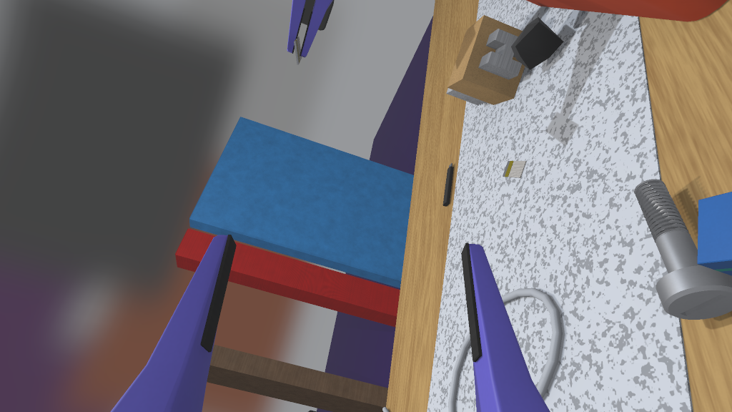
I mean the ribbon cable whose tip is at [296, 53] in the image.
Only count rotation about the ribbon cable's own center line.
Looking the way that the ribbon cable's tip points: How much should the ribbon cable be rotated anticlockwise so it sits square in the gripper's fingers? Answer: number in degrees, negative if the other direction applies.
24
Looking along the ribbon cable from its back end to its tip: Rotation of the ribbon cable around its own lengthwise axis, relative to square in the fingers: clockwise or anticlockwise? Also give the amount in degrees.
24 degrees clockwise
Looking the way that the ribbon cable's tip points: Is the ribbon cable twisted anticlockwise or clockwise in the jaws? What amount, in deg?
24 degrees clockwise
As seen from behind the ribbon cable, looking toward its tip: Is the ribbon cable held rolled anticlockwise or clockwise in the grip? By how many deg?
24 degrees clockwise
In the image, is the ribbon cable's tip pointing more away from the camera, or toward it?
Toward
